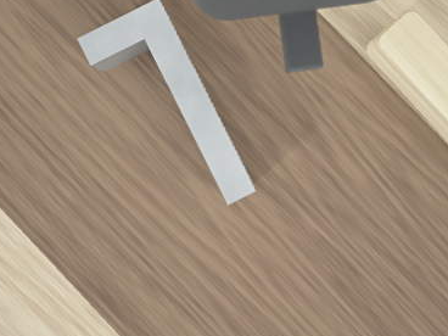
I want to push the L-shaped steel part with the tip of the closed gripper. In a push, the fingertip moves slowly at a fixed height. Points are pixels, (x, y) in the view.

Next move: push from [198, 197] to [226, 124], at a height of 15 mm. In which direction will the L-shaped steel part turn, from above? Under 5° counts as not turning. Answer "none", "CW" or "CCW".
CCW
